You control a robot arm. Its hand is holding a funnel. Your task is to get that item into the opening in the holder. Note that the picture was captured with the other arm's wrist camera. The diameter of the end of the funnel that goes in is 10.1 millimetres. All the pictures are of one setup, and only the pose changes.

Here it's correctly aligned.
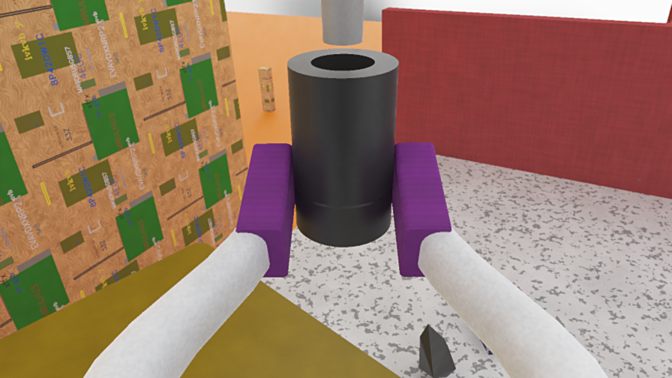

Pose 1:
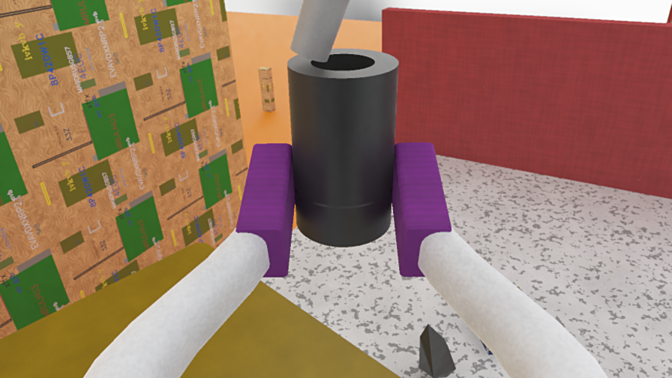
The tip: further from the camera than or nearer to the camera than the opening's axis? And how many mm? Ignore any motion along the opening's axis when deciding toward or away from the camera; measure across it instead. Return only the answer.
0.7 mm further

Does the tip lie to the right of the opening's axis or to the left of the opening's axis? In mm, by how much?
6.9 mm left

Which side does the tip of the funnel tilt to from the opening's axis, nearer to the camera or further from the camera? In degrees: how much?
0.7° nearer

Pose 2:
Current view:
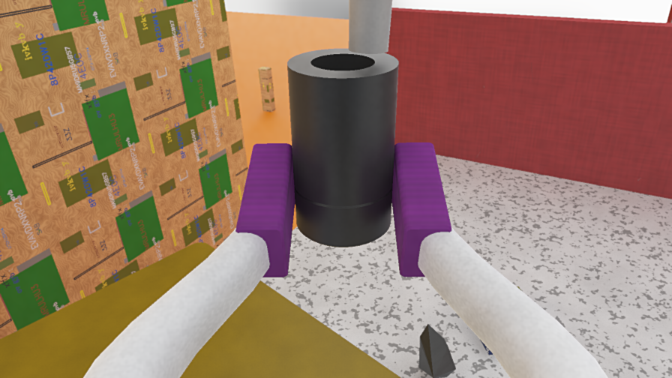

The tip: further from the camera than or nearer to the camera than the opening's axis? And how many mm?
0.9 mm further

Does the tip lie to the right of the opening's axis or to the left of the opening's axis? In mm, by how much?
5.2 mm right

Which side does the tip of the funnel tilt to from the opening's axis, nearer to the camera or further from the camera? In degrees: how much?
3.1° nearer

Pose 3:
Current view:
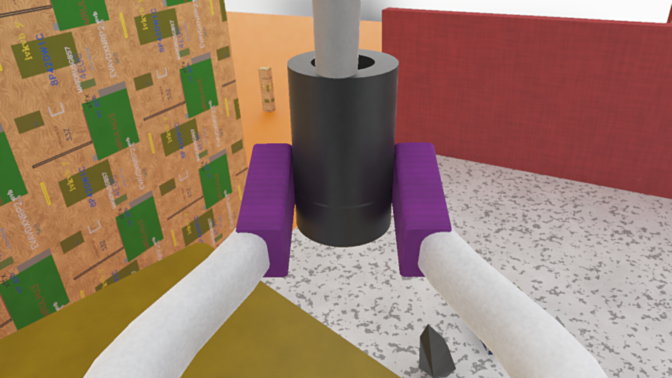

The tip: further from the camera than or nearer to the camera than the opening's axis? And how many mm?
7.9 mm nearer

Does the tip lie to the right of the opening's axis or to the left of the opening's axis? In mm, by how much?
1.3 mm left

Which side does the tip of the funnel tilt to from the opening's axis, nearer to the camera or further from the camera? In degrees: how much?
4.9° further

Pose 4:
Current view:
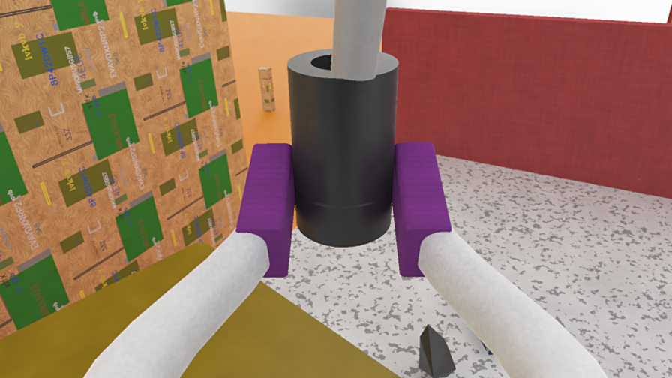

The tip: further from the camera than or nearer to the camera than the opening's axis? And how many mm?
14.2 mm nearer

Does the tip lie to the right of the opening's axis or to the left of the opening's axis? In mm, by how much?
2.0 mm right

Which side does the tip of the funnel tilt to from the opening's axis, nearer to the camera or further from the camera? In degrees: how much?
0.9° nearer

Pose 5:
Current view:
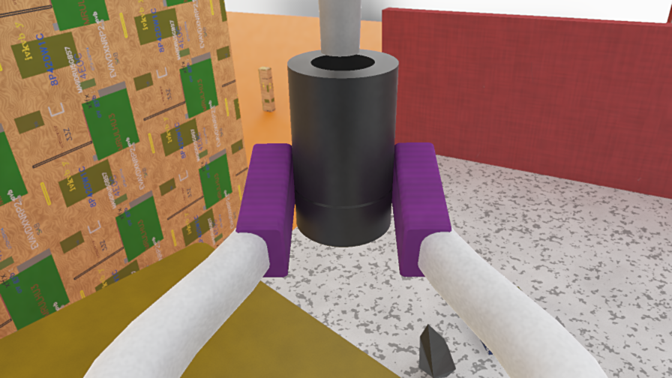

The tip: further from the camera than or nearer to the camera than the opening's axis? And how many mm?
2.7 mm further

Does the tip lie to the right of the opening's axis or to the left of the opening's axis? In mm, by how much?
0.5 mm left

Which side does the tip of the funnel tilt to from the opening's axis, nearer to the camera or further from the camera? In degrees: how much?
0.0°

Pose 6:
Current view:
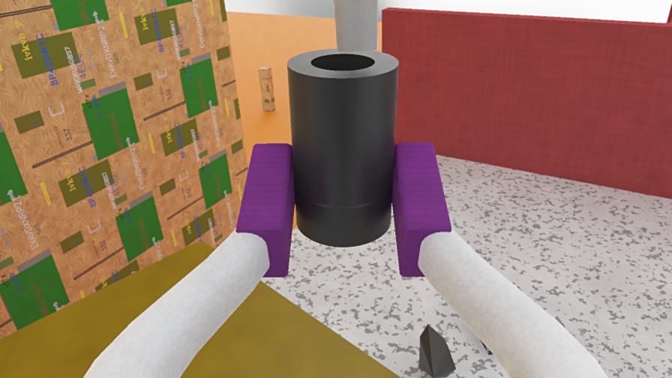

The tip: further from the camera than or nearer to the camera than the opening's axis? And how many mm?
2.5 mm nearer

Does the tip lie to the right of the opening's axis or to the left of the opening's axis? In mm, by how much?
2.9 mm right

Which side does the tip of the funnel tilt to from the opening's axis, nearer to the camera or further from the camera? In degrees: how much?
11.1° nearer

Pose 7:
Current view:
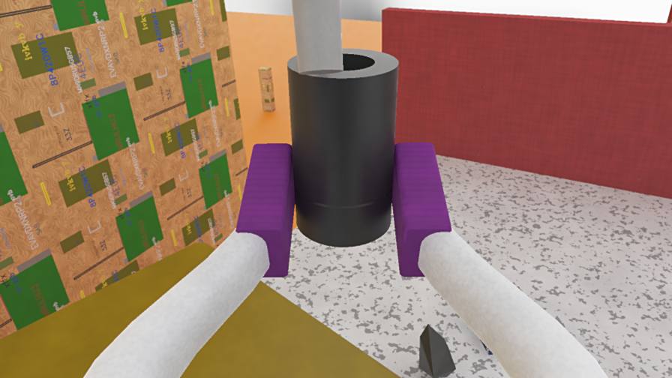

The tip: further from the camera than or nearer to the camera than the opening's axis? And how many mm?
13.0 mm nearer

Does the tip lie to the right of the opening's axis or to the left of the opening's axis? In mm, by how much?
4.2 mm left

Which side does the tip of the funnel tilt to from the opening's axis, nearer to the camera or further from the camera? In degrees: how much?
21.6° nearer
